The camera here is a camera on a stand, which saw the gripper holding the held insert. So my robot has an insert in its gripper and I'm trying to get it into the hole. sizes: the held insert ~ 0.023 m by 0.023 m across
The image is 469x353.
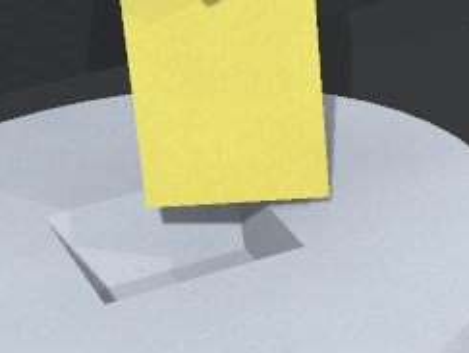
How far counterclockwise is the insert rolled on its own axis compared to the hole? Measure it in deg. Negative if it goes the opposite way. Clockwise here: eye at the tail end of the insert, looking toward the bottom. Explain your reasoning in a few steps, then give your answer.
Across its bottom, its midline runs from (150, 174) to (326, 164)
Matched to the hole, that would run from (154, 185) to (319, 153)
So it's rolled about 20° clockwise
Final answer: -20

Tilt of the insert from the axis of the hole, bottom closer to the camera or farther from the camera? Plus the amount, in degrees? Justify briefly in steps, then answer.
If it were straight, the insert would be seen about 64° from end-on
It's seen about 69° from end-on
Its tail end leans 69 - 64 = 5° farther from the camera, so its bottom points closer to the camera
Final answer: closer, 5 degrees

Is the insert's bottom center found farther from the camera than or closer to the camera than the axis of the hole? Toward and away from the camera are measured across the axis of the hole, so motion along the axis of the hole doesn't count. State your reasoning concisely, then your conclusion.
Bottom at (238, 169), hole at (171, 231)
Gap along the axis ≈ 1.8 mm
Pushed straight in, it lands at (240, 181)
Its miss has a component of 39.9 px farther from the camera
Scale that way ≈ 3.56 px/mm
Offset = 39.9 / 3.56 = 11.2 mm
Final answer: farther

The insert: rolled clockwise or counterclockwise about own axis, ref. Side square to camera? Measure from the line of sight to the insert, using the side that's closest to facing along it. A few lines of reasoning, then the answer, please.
Across its bottom, its midline runs from (150, 174) to (326, 164)
Square to the camera, that would run from (150, 175) to (325, 163)
So it's rolled about 2° clockwise
Final answer: clockwise

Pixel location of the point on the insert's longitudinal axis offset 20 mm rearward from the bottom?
(224, 20)

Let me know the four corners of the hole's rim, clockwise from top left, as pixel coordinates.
(43, 217), (231, 166), (304, 246), (104, 304)

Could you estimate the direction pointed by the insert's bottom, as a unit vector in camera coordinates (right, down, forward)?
[0.00, 0.86, 0.51]
